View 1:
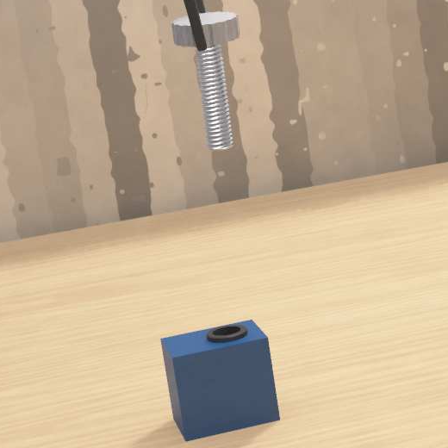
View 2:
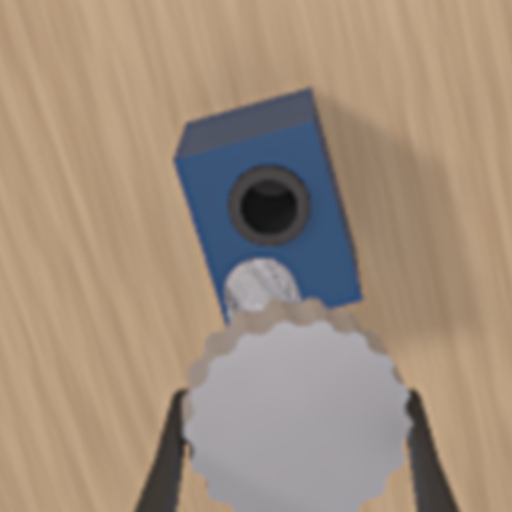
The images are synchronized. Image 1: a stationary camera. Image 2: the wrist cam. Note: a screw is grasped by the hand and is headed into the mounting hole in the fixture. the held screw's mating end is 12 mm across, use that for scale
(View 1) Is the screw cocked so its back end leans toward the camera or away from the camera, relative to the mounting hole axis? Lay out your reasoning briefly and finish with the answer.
If it were straight, the screw would be seen about 81° from end-on
It's seen about 74° from end-on
Its back end leans 81 - 74 = 7° toward the camera, so its tip points away from the camera
Final answer: Toward
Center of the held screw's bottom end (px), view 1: (220, 147)
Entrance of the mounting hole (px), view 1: (226, 330)
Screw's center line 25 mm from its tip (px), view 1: (213, 92)
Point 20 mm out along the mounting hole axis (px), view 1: (220, 288)
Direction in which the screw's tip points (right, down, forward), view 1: [0.10, 0.95, 0.29]
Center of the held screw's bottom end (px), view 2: (259, 291)
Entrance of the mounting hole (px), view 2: (269, 207)
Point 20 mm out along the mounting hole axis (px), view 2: (267, 233)
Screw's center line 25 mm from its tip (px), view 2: (274, 341)
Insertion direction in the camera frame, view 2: [0.00, -0.39, 0.92]
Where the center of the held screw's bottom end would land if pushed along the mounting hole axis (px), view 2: (268, 165)
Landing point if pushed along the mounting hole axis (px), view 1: (247, 328)
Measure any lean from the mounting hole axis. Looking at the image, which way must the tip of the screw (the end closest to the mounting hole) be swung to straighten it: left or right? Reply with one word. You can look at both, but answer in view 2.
right
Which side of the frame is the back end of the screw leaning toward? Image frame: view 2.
Right
